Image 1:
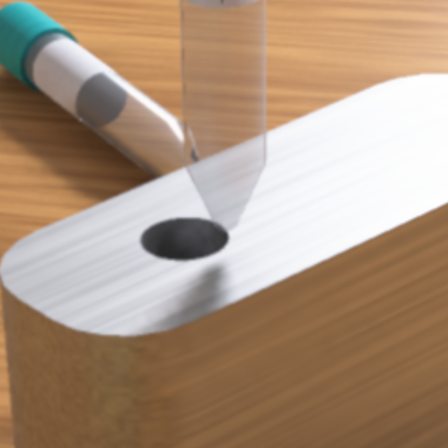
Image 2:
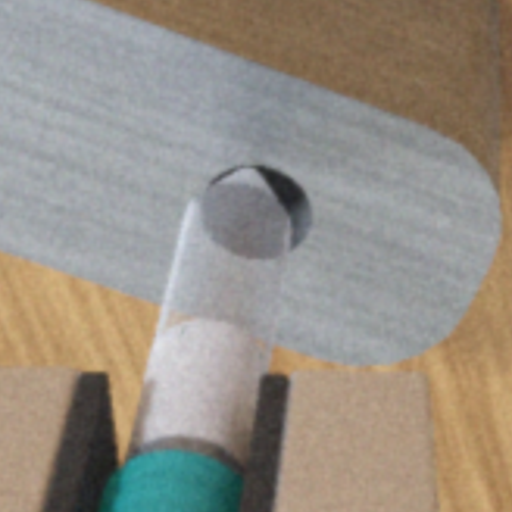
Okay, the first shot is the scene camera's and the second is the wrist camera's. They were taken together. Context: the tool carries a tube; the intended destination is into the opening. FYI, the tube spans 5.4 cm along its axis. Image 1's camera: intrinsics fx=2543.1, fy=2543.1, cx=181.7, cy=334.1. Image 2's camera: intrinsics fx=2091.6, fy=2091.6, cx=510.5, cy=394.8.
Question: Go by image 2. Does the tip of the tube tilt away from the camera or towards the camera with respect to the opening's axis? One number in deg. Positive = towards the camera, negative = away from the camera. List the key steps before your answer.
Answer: If it were straight, the tube would be seen about 32° from end-on
It's seen about 32° from end-on
Its tail end leans 32 - 32 = 0°
=> 0

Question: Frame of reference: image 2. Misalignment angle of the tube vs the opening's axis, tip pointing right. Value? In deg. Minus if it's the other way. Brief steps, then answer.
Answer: Tip at (247, 178)
30 mm back along its center line: (202, 398)
If it were straight, that would be at (207, 403)
The difference has a component of 5.2 px left
At about 14.39 px/mm, that's 5.2 / 14.39 = 0.4 mm
Its tail end leans asin(0.4 / 30) = 1° that way, so its tip points right
=> 1

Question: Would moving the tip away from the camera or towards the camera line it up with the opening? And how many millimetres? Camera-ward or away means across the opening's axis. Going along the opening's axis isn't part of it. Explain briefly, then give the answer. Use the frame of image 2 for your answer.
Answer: Image 2: tip at (247, 178), opening at (256, 213)
Image 1: tip at (226, 226), opening at (184, 238)
Let g be the gap along the axis, d the offset away from image 2's camera, and s the offset to the right in image 2
s ≈ -1.2 mm
In image 2 it looks -2.6 mm out along the axis: 0.55 g + 0.84 d + 0.01 s = -2.6
In image 1 it looks 1.1 mm out along the axis: 0.87 g + 0.32 d - 0.37 s = 1.1
Solving: g = 2.5 mm, d = -4.7 mm
=> 4.7 mm away

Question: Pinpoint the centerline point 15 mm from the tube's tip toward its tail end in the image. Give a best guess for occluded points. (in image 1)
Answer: (224, 95)

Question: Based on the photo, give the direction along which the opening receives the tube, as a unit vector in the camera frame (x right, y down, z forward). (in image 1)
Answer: [0.04, 0.85, 0.52]

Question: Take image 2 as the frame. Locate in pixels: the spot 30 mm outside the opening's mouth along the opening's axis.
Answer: (218, 435)

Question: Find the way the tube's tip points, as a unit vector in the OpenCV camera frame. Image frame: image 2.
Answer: [0.00, -0.60, 0.80]

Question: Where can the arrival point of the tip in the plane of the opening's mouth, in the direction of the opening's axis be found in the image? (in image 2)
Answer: (250, 163)

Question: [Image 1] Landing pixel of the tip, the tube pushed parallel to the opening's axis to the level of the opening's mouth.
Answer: (226, 246)
